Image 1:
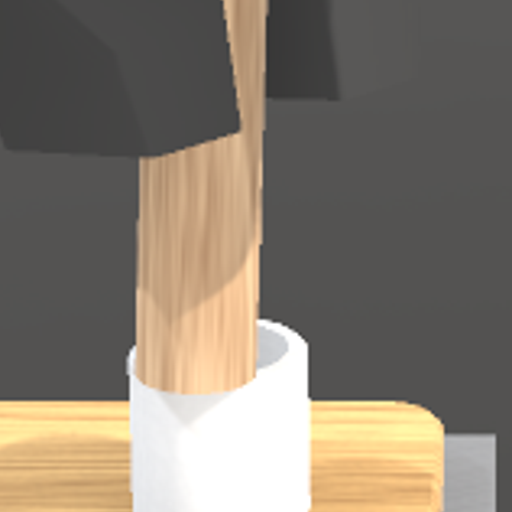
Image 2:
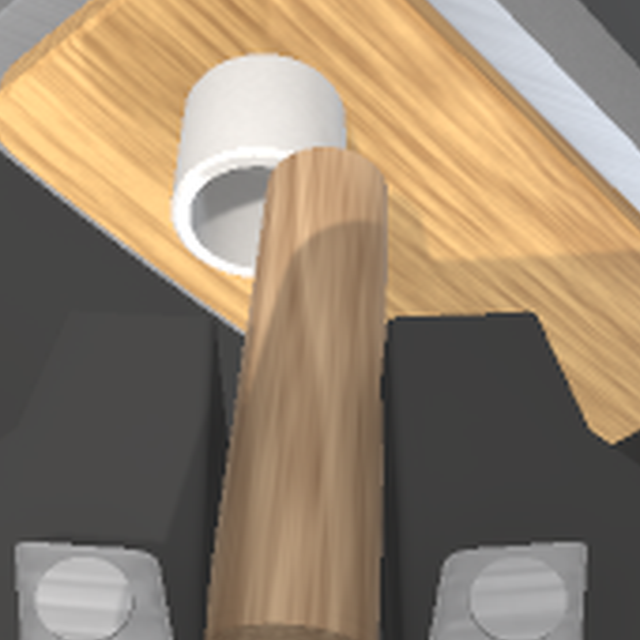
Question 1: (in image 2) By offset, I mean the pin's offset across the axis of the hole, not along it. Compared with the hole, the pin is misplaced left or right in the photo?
Right
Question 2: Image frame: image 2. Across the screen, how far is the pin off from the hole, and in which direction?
5.2 mm to the right
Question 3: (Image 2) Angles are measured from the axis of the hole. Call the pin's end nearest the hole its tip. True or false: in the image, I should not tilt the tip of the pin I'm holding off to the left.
False
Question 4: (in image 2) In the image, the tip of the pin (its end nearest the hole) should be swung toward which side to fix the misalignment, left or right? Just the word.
left
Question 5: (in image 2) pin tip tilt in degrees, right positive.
4
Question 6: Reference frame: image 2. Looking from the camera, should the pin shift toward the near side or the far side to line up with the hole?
Far side
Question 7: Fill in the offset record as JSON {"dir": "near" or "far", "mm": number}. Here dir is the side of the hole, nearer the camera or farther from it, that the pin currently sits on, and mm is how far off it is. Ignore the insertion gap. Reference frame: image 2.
{"dir": "near", "mm": 3.3}
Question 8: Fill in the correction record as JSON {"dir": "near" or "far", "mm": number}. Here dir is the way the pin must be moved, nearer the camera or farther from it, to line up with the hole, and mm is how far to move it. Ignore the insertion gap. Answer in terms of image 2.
{"dir": "far", "mm": 3.3}
